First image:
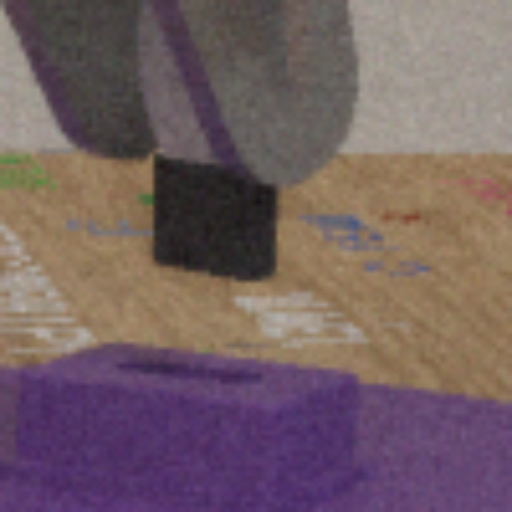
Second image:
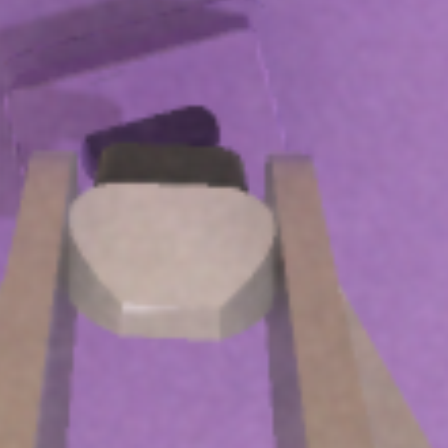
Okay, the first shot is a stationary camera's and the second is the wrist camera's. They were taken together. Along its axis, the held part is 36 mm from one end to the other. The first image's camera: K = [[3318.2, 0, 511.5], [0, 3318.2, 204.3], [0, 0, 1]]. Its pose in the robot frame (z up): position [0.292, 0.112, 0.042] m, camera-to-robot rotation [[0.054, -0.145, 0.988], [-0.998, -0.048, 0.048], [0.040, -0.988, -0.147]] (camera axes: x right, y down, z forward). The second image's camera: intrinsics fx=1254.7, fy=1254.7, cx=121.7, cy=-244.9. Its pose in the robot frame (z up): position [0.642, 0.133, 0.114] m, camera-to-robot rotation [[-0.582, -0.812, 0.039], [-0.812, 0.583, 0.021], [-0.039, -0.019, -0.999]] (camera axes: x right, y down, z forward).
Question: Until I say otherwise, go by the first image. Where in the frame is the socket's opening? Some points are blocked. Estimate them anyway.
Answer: (189, 371)

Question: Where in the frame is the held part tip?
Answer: (213, 270)

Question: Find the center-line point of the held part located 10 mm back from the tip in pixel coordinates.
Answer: (216, 168)

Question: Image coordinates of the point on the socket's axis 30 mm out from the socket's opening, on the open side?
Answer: (197, 69)

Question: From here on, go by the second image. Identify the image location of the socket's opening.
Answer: (150, 144)

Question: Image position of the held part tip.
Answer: (170, 168)

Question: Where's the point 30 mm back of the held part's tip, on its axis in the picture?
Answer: (170, 287)

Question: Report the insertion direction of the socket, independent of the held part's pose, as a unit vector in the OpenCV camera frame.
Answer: [0.04, 0.02, 1.00]

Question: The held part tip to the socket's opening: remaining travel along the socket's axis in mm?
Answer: 10.4 mm

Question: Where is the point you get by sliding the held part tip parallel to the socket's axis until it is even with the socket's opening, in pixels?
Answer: (171, 138)

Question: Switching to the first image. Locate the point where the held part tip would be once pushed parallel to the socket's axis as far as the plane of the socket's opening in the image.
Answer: (210, 374)

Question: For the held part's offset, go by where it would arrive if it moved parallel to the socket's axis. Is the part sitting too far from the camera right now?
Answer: No

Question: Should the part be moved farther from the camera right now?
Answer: Yes

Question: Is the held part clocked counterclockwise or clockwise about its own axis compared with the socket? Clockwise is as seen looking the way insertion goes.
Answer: clockwise

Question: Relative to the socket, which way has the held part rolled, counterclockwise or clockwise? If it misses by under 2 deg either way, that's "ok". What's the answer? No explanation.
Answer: clockwise

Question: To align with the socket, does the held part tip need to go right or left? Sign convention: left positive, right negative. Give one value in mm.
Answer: +2.1
